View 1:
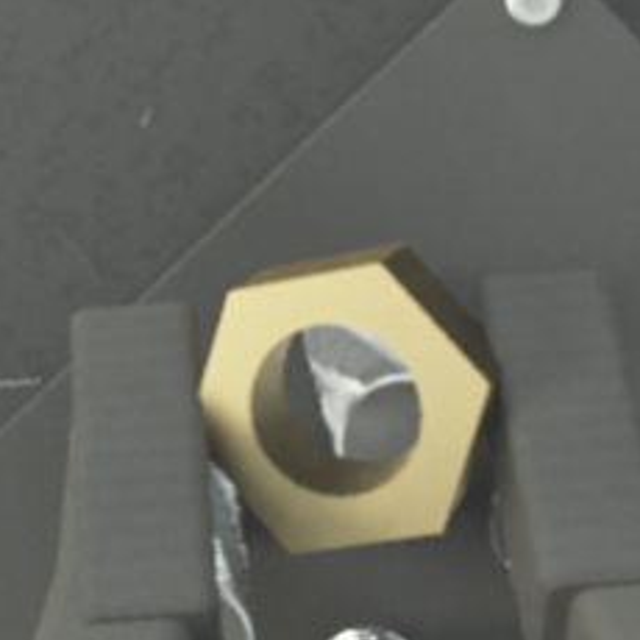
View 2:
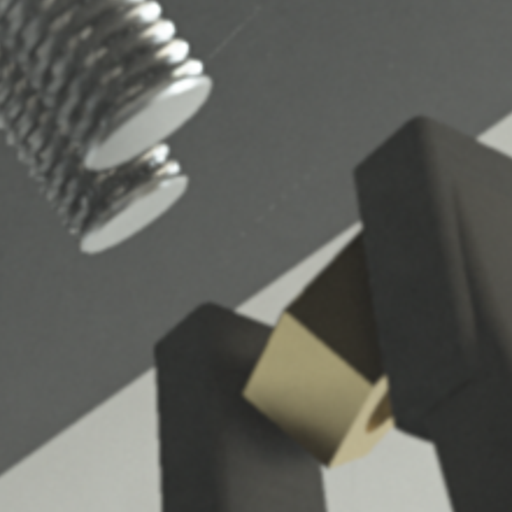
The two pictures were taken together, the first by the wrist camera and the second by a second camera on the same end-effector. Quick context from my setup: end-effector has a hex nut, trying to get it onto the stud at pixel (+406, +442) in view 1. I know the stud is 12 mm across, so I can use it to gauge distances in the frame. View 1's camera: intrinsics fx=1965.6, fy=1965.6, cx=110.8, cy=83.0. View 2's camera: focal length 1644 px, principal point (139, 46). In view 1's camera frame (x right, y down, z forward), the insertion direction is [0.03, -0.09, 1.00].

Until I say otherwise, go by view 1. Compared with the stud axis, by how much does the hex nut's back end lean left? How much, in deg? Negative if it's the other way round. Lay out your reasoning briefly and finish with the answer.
Leading end at (363, 379)
10 mm back along its center line: (335, 410)
If it were straight, that would be at (376, 413)
The difference has a component of 41.0 px left
At about 14.21 px/mm, that's 41.0 / 14.21 = 2.9 mm
Its back end leans asin(2.9 / 10) = 17° that way, so its leading end points right
Final answer: +17

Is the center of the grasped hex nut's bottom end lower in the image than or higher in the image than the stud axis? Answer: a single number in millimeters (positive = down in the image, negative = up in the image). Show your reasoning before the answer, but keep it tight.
Leading end at (363, 379), stud at (406, 442)
Gap along the axis ≈ 15.7 mm
Pushed straight on, it lands at (345, 334)
Its miss has a component of 107.6 px up in the image
Scale that way ≈ 11.74 px/mm
Offset = 107.6 / 11.74 = 9.2 mm
Final answer: -9.2

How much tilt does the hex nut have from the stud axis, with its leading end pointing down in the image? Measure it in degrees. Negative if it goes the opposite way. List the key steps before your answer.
Leading end at (363, 379)
10 mm back along its center line: (335, 410)
If it were straight, that would be at (376, 413)
The difference has a component of 1.2 px up in the image
At about 13.89 px/mm, that's 1.2 / 13.89 = 0.1 mm
Its back end leans asin(0.1 / 10) = 1° that way, so its leading end points down in the image
Final answer: +1
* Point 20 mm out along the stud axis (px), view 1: (437, 516)
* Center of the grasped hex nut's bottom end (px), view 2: (323, 305)
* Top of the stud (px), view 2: (136, 217)
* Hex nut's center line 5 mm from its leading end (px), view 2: (365, 340)
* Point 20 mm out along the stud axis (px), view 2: (263, 403)
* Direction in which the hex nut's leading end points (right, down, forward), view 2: [-0.71, -0.57, 0.41]
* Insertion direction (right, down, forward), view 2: [-0.55, -0.78, 0.28]
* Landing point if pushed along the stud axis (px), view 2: (225, 167)
